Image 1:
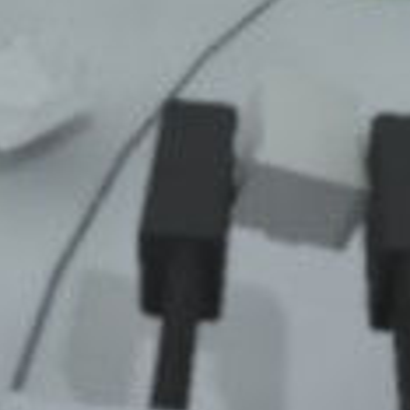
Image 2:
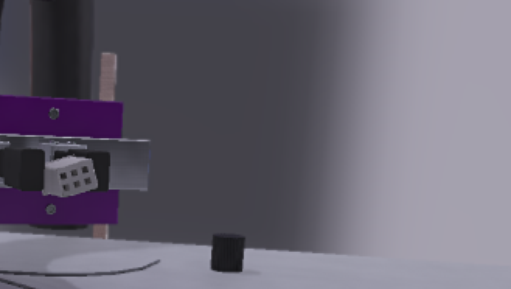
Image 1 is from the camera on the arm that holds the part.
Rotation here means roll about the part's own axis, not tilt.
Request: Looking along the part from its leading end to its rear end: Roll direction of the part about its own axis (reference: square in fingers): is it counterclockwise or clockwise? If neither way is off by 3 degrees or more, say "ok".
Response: counterclockwise

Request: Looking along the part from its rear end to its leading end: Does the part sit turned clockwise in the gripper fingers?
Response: yes

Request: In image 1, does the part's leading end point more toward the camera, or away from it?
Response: away

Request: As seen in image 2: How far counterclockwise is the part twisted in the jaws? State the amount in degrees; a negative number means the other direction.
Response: 17
